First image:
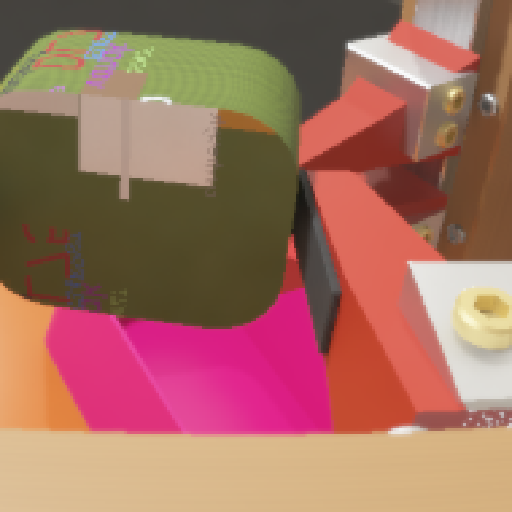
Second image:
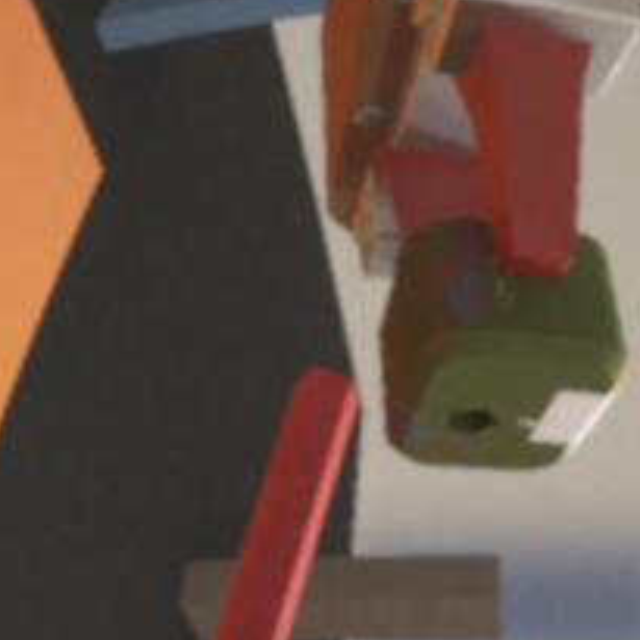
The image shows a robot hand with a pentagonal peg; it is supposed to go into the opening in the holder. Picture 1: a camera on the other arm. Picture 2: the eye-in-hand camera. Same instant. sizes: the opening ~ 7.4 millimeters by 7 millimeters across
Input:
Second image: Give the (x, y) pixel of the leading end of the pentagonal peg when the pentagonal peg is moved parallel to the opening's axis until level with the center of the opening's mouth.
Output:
(327, 325)

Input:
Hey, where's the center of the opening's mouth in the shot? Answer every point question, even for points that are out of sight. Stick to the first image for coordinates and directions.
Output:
(149, 160)

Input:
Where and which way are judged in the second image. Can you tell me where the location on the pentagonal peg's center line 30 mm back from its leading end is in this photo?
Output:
(252, 633)

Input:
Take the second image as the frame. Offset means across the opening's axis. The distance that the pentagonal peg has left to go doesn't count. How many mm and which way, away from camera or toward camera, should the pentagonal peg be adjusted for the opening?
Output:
25 mm away from the camera.

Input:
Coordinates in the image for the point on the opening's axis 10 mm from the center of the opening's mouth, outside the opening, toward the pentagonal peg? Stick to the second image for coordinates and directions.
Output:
(477, 487)

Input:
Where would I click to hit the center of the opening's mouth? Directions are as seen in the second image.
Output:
(471, 421)

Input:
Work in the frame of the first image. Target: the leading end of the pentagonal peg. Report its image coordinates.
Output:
(288, 274)

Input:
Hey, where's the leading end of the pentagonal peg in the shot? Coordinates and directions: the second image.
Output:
(330, 384)

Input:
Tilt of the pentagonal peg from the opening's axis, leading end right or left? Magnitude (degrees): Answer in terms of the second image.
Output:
Right, 16.5 degrees

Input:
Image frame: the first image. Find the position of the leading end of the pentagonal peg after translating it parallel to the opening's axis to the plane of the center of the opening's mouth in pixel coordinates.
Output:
(286, 306)

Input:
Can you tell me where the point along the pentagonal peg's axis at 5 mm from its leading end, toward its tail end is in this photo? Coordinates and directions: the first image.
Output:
(288, 263)

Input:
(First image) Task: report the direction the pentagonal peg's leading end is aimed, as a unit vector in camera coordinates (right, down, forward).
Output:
[-0.16, 0.27, -0.95]

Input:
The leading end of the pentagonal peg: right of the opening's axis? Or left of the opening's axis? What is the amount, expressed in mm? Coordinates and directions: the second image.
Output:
Left, 17 mm

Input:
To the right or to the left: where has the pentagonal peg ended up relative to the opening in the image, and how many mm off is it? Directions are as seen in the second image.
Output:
To the left, 17 mm

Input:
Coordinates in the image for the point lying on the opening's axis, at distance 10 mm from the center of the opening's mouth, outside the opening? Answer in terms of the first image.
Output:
(161, 126)

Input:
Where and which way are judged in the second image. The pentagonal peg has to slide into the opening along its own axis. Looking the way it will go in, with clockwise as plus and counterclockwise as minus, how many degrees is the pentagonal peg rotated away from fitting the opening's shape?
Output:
+22.2°

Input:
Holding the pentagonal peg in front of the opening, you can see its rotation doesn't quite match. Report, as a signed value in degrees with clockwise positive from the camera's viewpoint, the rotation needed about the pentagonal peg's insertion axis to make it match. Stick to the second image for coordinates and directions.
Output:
-22.2 degrees

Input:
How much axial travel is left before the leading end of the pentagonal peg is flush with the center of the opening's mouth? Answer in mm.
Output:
8 mm

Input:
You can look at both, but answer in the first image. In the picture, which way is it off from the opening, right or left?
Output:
right

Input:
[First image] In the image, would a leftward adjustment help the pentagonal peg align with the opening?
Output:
Yes
